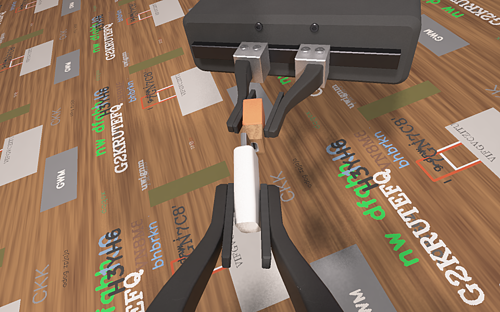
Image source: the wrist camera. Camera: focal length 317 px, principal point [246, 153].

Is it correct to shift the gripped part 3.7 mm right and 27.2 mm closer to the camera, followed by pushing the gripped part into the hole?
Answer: No. That move goes the wrong way. Tilt the gripped part's rear end 3 degrees left and 4 degrees farther from the camera, pivoting on its tip. Roll it 7 degrees clockwise, as seen from its rear end. Move the gripped part 3.7 mm right and 27.2 mm farther from the camera. Then guide it straight in.

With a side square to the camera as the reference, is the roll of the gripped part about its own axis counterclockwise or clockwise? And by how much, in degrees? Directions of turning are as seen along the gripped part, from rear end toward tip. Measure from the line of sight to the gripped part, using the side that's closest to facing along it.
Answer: 15 degrees counterclockwise

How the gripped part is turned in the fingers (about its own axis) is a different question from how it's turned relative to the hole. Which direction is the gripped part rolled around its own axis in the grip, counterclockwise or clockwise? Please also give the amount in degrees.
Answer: 16 degrees counterclockwise
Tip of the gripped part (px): [245, 138]
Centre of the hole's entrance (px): [254, 147]
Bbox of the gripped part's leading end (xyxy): [240, 131, 250, 143]
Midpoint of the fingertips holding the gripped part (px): [247, 188]
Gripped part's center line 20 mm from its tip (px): [247, 184]
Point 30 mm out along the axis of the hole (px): [253, 207]
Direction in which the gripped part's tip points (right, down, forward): [-0.03, -0.85, 0.52]
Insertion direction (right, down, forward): [0.02, -0.88, 0.47]
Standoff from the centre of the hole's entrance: 11.1 mm
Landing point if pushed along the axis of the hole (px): [246, 114]
